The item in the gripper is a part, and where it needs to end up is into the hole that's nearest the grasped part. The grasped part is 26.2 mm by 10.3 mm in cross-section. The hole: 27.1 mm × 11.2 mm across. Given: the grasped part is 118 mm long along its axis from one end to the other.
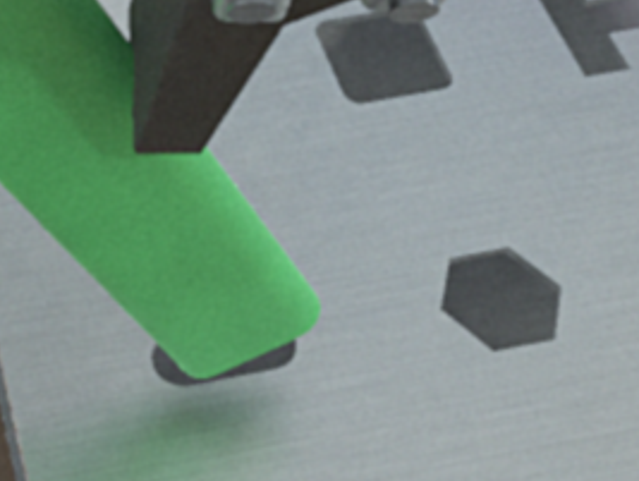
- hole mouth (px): (224, 350)
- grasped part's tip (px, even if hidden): (250, 333)
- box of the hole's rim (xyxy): [151, 316, 296, 386]
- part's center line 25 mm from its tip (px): (192, 266)
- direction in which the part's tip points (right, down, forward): [0.51, 0.51, 0.69]
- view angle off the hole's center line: 29°
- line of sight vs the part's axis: 33°
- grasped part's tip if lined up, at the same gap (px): (234, 306)

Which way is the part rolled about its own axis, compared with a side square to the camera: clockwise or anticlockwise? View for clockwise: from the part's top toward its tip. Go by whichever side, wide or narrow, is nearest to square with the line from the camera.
clockwise

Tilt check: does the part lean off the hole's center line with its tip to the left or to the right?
right

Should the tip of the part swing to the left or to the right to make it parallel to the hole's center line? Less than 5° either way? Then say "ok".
left

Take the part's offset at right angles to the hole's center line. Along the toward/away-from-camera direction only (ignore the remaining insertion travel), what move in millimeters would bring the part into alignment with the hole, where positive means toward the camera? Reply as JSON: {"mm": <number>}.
{"mm": -4.4}

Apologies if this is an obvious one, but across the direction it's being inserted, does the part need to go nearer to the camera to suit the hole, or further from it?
further

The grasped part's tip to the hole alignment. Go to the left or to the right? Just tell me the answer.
left
